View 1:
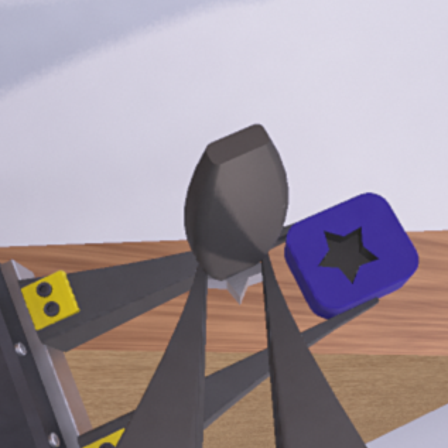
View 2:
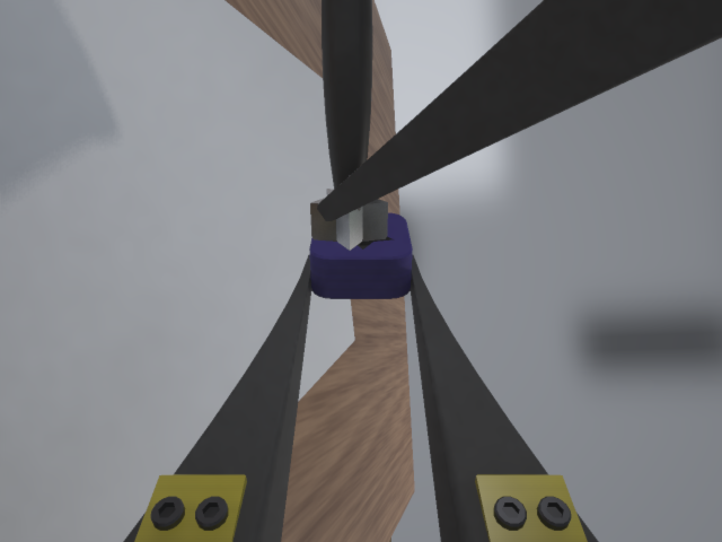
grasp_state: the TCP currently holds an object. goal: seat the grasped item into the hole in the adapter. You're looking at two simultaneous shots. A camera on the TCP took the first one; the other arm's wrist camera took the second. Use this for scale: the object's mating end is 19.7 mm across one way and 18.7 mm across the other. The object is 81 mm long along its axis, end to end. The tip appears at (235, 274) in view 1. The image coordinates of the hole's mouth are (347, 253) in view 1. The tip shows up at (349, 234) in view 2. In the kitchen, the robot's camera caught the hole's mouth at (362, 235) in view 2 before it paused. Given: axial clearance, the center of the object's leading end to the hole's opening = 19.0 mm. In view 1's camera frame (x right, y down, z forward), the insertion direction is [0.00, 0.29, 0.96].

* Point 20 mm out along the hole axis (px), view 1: (357, 232)
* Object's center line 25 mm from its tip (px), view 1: (235, 247)
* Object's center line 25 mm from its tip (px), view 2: (348, 140)
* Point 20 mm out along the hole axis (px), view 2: (363, 181)
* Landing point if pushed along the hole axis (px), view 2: (350, 295)
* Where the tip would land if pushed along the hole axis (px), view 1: (235, 291)
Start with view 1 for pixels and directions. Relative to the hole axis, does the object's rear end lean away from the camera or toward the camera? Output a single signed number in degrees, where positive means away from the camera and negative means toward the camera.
1
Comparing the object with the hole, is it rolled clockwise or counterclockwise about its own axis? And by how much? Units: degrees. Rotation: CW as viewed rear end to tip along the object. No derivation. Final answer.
1° counterclockwise
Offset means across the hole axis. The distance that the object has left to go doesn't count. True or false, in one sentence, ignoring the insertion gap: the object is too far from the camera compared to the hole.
False, it is not too far from the camera.
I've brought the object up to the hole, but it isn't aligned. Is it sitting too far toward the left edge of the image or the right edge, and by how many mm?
The left edge, 34.2 mm
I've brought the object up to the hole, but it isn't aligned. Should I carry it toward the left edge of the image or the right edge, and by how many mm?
The right edge, 34.2 mm
